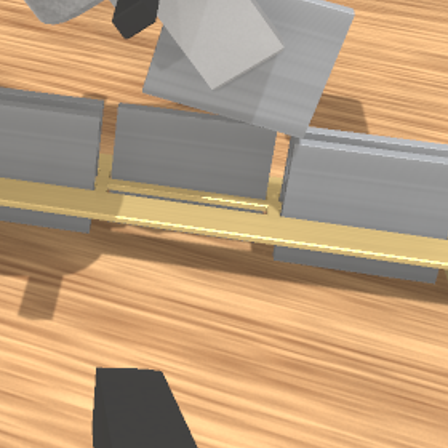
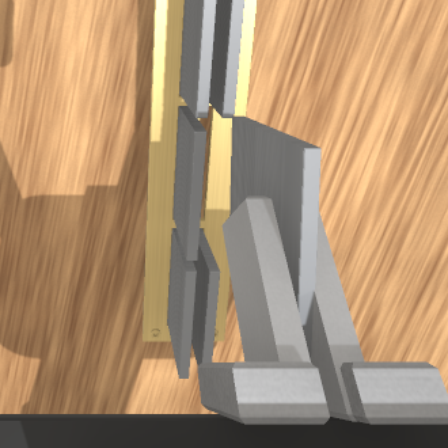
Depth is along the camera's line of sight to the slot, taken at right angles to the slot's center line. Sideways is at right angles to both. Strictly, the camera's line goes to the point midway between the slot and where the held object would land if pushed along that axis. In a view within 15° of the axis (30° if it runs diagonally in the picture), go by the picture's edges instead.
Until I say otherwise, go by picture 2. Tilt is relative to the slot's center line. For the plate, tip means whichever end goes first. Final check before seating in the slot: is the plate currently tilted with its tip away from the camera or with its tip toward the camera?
It is tilted with its tip 7° away from the camera.
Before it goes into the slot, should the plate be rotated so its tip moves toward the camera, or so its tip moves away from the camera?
It should be rotated so its tip moves toward the camera.
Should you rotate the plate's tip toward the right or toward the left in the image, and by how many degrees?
Toward the right, 7°
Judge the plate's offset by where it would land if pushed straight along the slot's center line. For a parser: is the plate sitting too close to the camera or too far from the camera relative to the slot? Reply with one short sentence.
It is too close to the camera.
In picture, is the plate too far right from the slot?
Yes
